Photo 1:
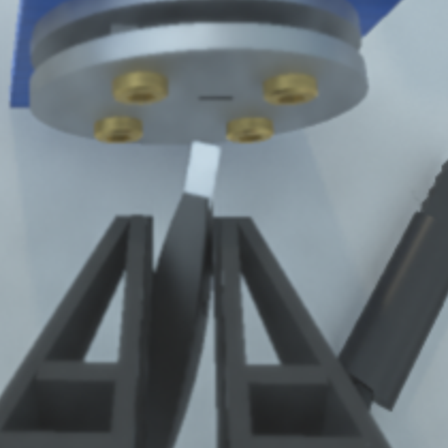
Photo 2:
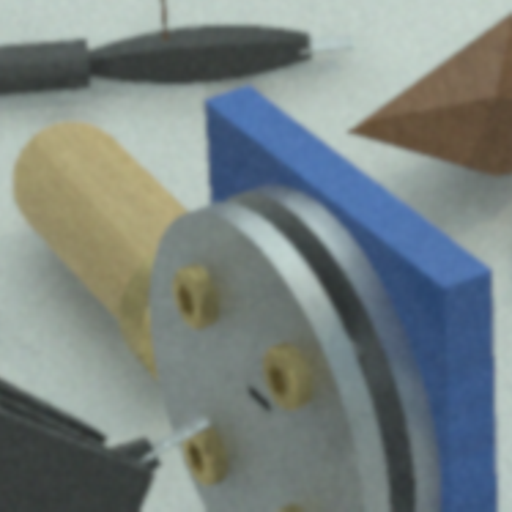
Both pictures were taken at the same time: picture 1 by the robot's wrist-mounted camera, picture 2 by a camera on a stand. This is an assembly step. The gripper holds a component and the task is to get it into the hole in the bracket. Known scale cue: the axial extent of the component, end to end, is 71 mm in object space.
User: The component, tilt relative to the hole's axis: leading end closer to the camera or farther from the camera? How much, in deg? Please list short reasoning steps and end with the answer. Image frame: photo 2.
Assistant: If it were straight, the component would be seen about 67° from end-on
It's seen about 87° from end-on
Its back end leans 87 - 67 = 20° farther from the camera, so its leading end points closer to the camera
So: Closer, 20 degrees
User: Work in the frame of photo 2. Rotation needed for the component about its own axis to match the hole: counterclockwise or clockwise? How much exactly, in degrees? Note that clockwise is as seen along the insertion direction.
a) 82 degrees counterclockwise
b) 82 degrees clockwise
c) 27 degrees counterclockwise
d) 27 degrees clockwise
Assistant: d
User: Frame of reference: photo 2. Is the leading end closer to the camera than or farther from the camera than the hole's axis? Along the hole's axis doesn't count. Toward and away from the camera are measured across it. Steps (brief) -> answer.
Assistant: Photo 2: leading end at (206, 420), hole at (259, 398)
Photo 1: leading end at (207, 144), hole at (215, 98)
Let g be the gap along the axis, d the offset away from photo 2's camera, and s the offset downward in photo 2
s ≈ 0.2 mm
In photo 2 it looks 5.3 mm out along the axis: 0.91 g + 0.4 d = 5.3
In photo 1 it looks -1.4 mm across the axis (right is positive): -0.92 d + 0.39 s = -1.4
Solving: g = 5.1 mm, d = 1.6 mm
So: Farther
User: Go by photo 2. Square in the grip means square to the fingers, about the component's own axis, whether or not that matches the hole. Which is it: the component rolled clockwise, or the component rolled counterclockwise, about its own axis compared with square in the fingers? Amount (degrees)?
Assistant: Counterclockwise, 17 degrees
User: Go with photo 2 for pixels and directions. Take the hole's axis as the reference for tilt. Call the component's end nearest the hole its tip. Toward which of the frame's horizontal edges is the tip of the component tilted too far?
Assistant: Toward the top edge
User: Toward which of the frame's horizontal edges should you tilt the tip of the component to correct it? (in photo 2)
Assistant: Toward the bottom edge
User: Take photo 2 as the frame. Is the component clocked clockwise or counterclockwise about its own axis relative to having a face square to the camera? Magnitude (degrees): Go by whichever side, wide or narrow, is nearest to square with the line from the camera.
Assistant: Unclear from this view: somewhere between 37 degrees clockwise and 3 degrees clockwise. A closer look or another angle would help.
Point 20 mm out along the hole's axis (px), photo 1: (228, 282)
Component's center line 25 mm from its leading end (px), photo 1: (165, 376)
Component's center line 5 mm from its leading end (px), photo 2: (159, 447)
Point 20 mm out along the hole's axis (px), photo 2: (71, 469)
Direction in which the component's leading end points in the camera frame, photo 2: [0.86, -0.45, 0.23]
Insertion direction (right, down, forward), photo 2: [0.82, -0.23, 0.52]
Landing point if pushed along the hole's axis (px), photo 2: (253, 402)
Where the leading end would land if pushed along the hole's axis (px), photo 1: (204, 100)
